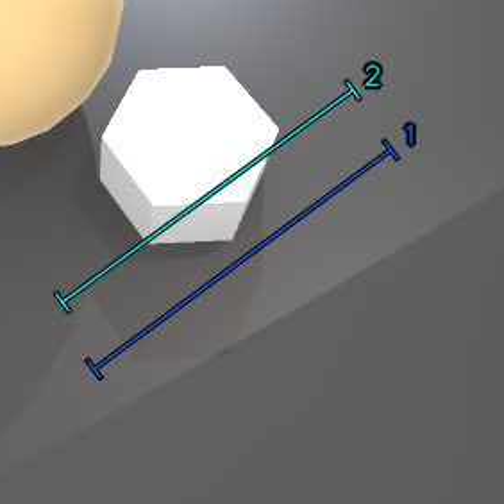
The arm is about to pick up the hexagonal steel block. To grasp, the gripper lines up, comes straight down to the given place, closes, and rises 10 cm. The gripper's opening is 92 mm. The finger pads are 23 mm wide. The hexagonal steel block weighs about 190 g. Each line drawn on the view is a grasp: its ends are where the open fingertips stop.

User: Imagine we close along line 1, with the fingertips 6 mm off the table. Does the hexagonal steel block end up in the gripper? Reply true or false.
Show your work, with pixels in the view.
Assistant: Open fingertips: (94, 369) and (390, 149)
Way in: clear.
The fingers overlap it by 16 mm from their tips.
They only catch its edge, so the first finger pushes it aside.
Answer: false
